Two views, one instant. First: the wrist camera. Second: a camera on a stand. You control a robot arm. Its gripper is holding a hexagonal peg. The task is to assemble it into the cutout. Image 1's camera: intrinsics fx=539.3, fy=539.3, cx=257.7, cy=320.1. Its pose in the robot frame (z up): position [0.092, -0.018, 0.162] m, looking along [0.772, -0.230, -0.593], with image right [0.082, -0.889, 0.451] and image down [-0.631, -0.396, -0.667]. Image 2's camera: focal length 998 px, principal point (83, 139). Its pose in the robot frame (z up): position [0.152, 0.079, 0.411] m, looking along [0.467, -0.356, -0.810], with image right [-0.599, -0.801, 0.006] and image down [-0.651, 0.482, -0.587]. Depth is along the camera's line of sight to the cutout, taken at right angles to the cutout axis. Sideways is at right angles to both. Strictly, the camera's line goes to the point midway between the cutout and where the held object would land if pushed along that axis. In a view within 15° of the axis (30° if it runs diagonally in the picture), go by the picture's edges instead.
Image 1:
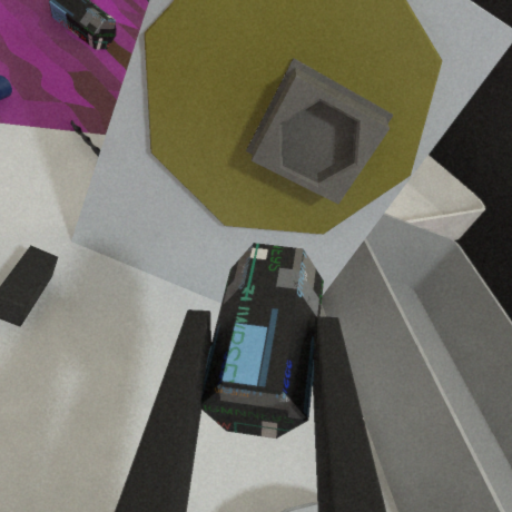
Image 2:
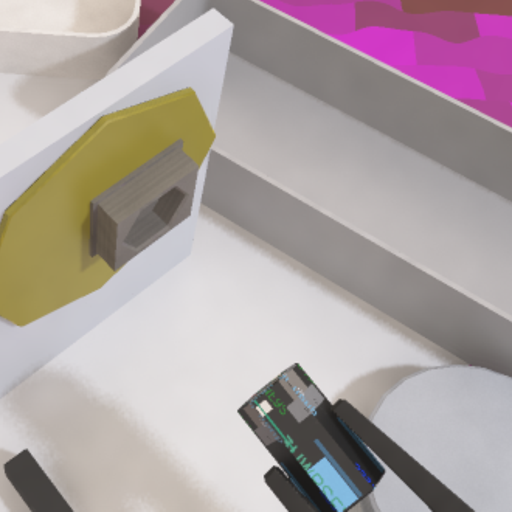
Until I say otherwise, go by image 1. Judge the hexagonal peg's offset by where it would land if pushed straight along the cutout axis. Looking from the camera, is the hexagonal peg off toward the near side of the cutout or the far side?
Far side
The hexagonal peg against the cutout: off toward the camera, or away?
away
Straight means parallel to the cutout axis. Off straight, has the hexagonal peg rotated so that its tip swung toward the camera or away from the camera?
Toward the camera
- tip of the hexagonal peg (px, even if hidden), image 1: (276, 273)
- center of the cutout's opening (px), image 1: (318, 145)
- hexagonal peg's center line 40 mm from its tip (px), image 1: (255, 394)
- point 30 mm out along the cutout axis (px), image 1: (323, 182)
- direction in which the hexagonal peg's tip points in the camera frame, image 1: [0.15, -0.78, 0.60]
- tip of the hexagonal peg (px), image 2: (266, 386)
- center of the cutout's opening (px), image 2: (156, 219)
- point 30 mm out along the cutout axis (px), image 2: (213, 276)
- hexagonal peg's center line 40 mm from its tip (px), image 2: (344, 483)
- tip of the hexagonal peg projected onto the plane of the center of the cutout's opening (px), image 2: (137, 252)
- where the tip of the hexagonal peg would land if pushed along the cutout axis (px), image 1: (279, 169)
